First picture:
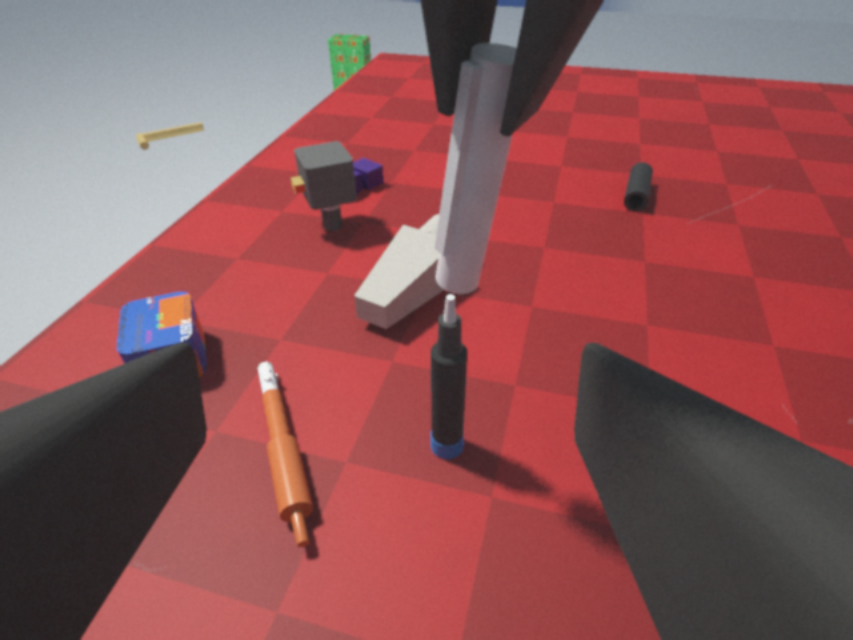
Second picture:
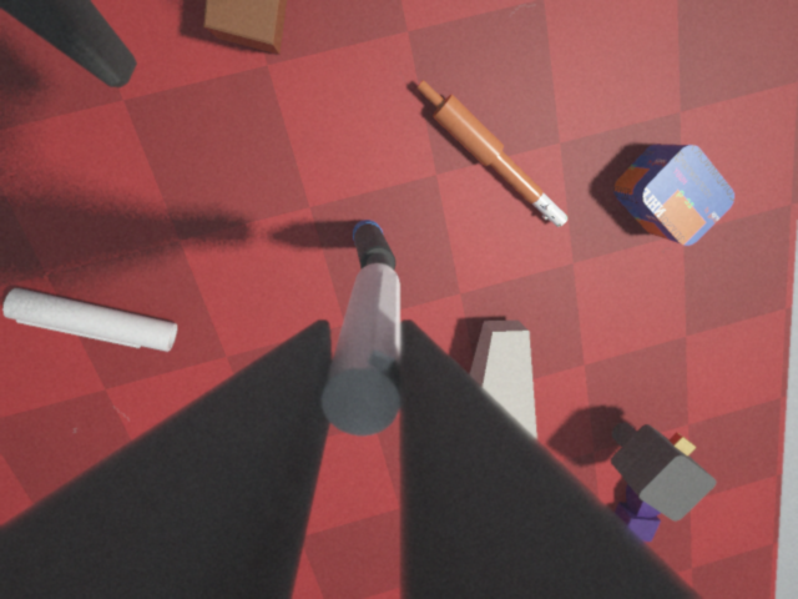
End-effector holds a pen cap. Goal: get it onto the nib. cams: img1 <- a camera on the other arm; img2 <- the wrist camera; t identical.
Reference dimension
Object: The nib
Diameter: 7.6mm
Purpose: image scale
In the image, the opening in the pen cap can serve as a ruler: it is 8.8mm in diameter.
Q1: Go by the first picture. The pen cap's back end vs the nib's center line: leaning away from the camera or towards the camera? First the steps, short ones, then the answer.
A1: If it were straight, the pen cap would be seen about 54° from end-on
It's seen about 51° from end-on
Its back end leans 54 - 51 = 3° towards the camera, so its leading end points away from the camera
Final answer: towards

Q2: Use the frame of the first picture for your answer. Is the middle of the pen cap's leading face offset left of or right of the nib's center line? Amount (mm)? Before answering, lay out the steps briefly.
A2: Leading end at (457, 280), nib at (450, 297)
Gap along the axis ≈ 8.5 mm
Pushed straight on, it lands at (456, 304)
Its miss has a component of 6.0 px right
Scale that way ≈ 3.57 px/mm
Offset = 6.0 / 3.57 = 1.7 mm
Final answer: right, 1.7 mm

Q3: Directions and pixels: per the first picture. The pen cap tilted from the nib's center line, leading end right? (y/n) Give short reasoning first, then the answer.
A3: Leading end at (457, 280)
50 mm back along its center line: (493, 93)
If it were straight, that would be at (463, 87)
The difference has a component of 29.5 px right
At about 4.84 px/mm, that's 29.5 / 4.84 = 6.1 mm
Its back end leans asin(6.1 / 50) = 7° that way, so its leading end points left
Final answer: no

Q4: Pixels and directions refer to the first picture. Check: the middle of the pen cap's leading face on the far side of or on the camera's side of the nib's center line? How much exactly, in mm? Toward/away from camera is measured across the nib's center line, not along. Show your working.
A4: The first picture: leading end at (457, 280), nib at (450, 297)
The second picture: leading end at (377, 284), nib at (385, 283)
Let g be the gap along the axis, d the offset away from the first picture's camera, and s the offset to the right in the first picture
s ≈ 1.7 mm
In the first picture it looks 4.6 mm out along the axis: 0.79 g + 0.62 d = 4.6
In the second picture it looks -0.3 mm out along the axis: 0.31 g + 0.94 d + 0.12 s = -0.3
Solving: g = 8.4 mm, d = -3.3 mm
Final answer: camera's side, 3.3 mm
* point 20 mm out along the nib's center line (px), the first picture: (452, 236)
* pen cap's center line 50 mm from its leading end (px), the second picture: (364, 377)
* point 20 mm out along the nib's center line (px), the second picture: (394, 307)
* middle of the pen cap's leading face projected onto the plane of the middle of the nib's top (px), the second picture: (374, 275)
